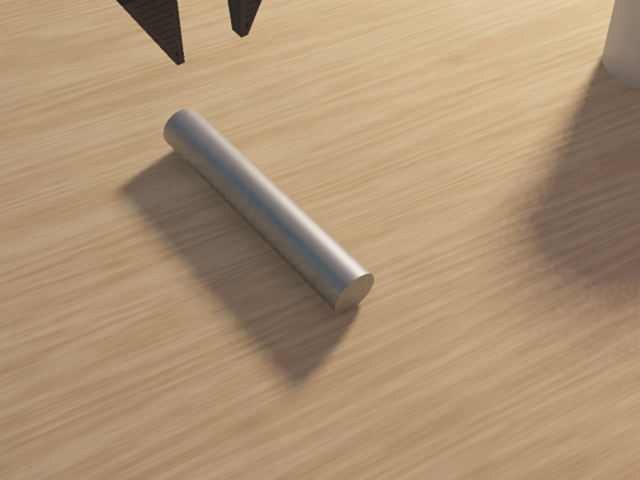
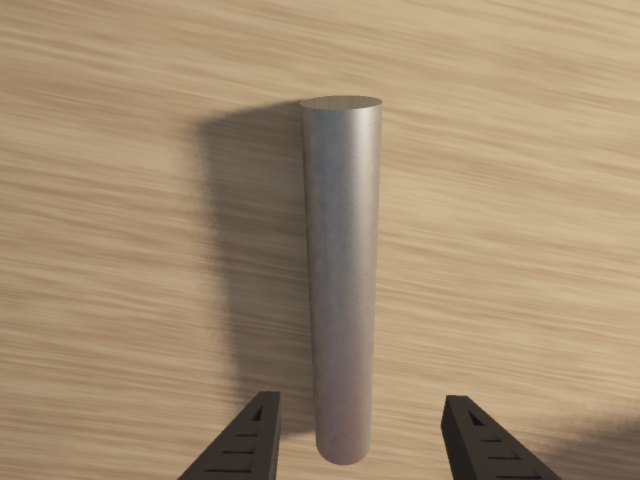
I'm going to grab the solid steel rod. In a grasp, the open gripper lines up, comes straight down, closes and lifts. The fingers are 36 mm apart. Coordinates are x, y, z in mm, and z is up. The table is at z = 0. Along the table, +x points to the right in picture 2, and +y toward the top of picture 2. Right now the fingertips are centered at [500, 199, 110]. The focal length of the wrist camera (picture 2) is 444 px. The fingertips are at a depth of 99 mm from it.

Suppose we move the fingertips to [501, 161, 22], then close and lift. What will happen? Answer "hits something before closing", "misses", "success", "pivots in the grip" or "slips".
slips
